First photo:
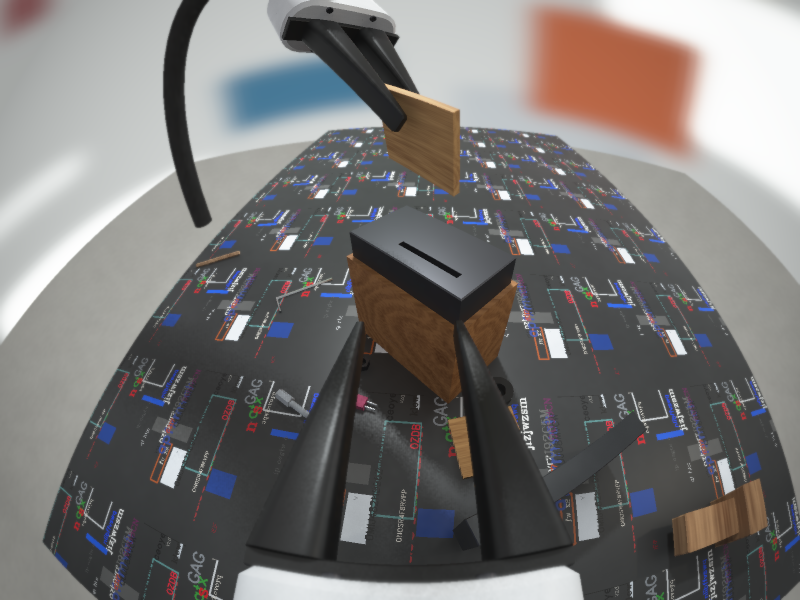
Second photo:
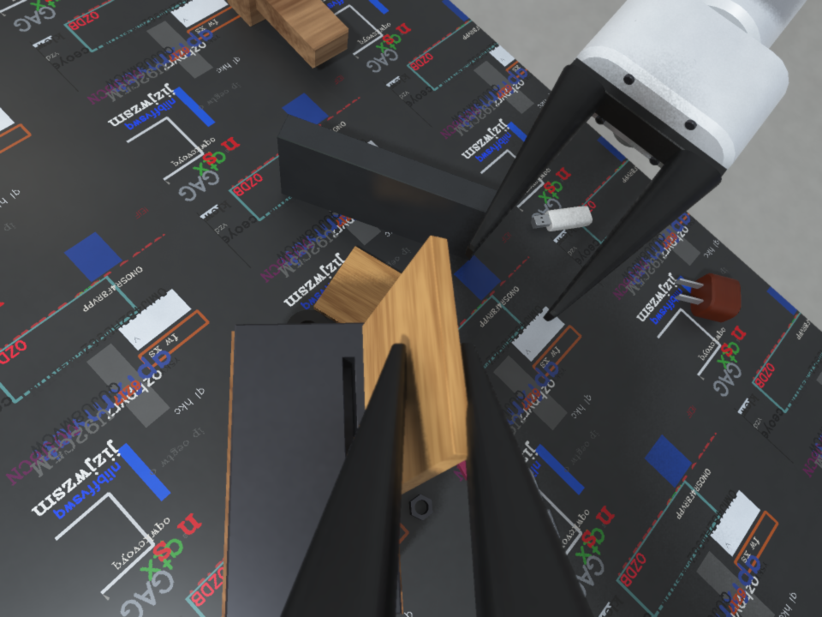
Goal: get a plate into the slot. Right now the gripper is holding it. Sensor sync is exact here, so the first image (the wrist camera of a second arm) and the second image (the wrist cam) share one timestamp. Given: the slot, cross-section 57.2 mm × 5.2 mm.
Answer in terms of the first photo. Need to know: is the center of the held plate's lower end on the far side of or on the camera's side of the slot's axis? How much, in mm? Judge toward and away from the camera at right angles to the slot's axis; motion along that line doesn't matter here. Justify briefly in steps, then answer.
Leading end at [421, 173], slot at [428, 258]
Gap along the axis ≈ 62.6 mm
Pushed straight in, it lands at [422, 256]
Its miss has a component of 1.1 px away from the camera
Scale that way ≈ 0.82 px/mm
Offset = 1.1 / 0.82 = 1.3 mm
=> 1.3 mm to the far side

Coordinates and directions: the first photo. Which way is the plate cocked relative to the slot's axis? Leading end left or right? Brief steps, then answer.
Leading end at [421, 173]
50 mm back along its center line: [413, 99]
If it were straight, that would be at [419, 92]
The difference has a component of 5.3 px left
At about 1.92 px/mm, that's 5.3 / 1.92 = 2.8 mm
Its rear end leans asin(2.8 / 50) = 3° that way, so its leading end points right
=> Right

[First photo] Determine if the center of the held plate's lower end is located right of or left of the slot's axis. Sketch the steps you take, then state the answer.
Leading end at [421, 173], slot at [428, 258]
Gap along the axis ≈ 62.6 mm
Pushed straight in, it lands at [422, 256]
Its miss has a component of 5.6 px left
Scale that way ≈ 1.42 px/mm
Offset = 5.6 / 1.42 = 3.9 mm
=> Left

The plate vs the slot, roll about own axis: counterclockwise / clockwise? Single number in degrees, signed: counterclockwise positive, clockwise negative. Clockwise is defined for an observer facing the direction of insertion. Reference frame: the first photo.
-3

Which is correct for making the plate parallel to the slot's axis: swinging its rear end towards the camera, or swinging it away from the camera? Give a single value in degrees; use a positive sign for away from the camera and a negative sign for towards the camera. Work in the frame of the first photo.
17

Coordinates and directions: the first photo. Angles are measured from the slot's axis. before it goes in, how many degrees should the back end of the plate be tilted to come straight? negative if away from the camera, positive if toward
-17°
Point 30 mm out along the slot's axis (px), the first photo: [428, 220]
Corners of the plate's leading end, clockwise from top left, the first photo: [388, 157], [394, 154], [459, 192], [453, 196]
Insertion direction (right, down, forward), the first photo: [0.05, 0.73, 0.69]
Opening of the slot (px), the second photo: [350, 423]
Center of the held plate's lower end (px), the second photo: [372, 408]
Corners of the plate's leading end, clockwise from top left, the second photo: [362, 326], [376, 328], [383, 504], [367, 504]
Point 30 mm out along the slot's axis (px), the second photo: [357, 412]
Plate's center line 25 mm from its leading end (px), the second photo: [404, 378]
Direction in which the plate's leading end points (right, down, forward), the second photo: [-0.40, 0.47, 0.78]
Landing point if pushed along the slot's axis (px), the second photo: [355, 432]

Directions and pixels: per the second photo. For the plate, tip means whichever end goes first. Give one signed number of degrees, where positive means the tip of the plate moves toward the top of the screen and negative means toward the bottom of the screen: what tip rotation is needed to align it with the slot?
11

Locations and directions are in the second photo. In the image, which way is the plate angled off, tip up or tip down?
Tip down
